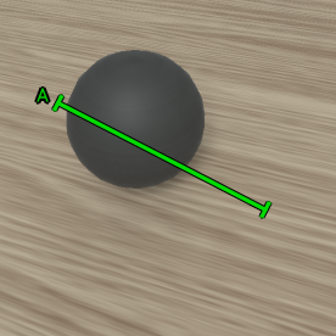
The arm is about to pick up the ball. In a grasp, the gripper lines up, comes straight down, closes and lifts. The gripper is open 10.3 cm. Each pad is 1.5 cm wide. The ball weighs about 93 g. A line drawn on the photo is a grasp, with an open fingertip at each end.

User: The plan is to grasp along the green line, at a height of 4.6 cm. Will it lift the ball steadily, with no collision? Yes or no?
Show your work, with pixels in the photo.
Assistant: Open fingertips: (58, 102) and (265, 209)
Way in: clear.
The fingers overlap it by 1.6 cm from their tips.
They only catch its edge, so the first finger pushes it aside.
Answer: No
